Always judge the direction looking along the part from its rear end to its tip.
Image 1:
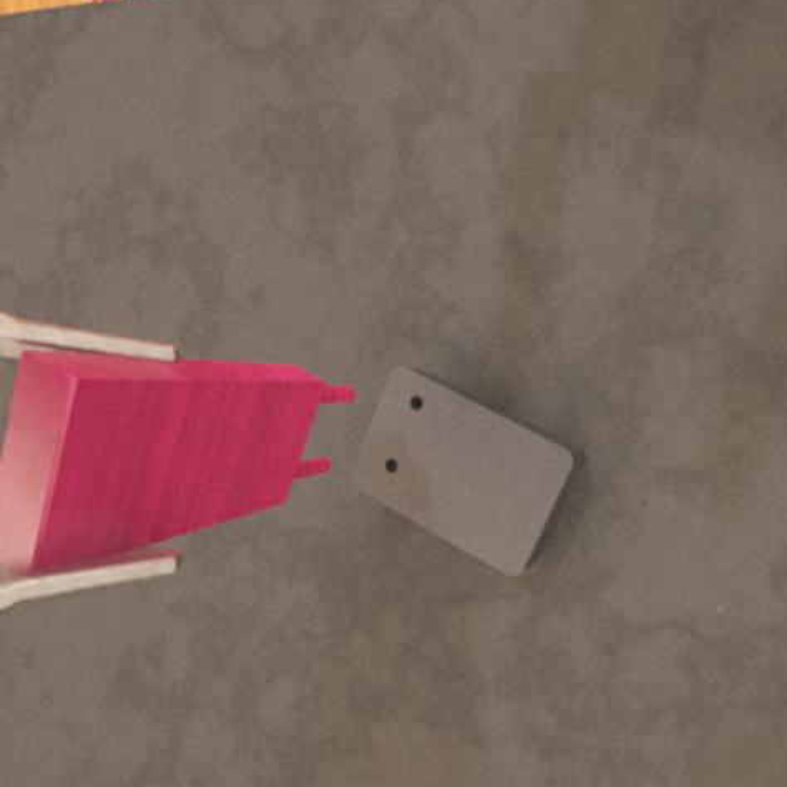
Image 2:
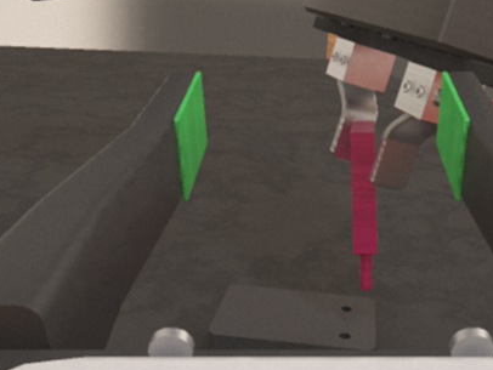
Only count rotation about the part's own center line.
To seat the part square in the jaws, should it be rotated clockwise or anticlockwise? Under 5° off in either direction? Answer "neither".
Anticlockwise

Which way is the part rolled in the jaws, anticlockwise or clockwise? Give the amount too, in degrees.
27° clockwise

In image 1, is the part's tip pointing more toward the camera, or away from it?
Away
